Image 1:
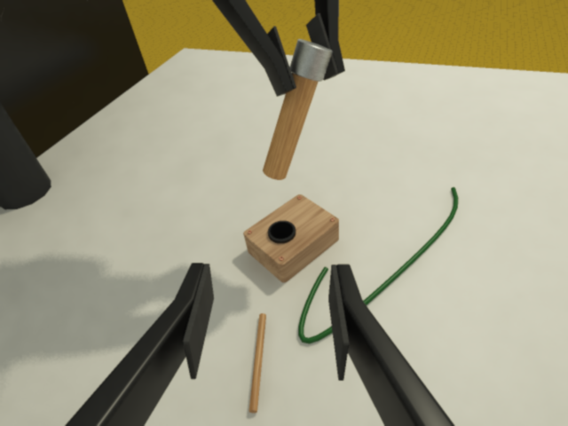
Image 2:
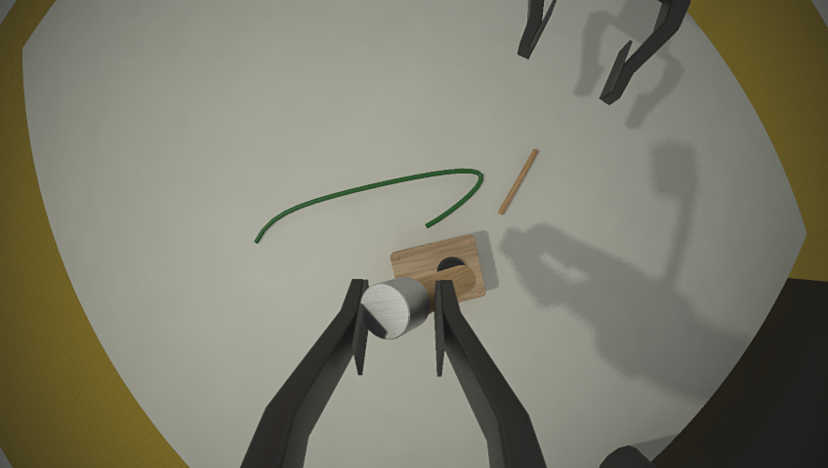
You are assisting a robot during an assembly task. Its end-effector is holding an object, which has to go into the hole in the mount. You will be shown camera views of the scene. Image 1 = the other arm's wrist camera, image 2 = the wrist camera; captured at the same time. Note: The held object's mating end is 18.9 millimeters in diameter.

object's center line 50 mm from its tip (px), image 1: (293, 112)
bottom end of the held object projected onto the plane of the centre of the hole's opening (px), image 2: (452, 270)
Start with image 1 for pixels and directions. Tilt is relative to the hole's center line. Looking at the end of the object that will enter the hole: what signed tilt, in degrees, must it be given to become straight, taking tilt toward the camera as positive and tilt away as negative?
-13°
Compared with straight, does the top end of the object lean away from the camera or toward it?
away
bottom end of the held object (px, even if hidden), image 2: (462, 279)
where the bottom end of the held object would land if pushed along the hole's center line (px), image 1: (282, 231)
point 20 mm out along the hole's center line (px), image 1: (279, 214)
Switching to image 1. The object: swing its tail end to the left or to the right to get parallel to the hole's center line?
left
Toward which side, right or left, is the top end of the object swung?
right
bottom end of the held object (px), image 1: (273, 174)
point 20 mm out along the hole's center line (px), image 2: (454, 274)
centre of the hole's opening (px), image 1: (281, 230)
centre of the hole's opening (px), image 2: (452, 272)
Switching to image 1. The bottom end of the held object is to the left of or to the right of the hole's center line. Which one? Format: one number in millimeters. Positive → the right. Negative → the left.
0
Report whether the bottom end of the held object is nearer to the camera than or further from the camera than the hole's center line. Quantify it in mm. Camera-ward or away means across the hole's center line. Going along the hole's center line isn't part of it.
nearer, 1 mm
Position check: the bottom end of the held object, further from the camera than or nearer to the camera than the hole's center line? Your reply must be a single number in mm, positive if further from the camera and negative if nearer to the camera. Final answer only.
-1
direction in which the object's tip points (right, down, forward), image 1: [-0.29, 0.83, 0.47]
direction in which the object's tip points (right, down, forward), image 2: [0.46, -0.02, 0.89]
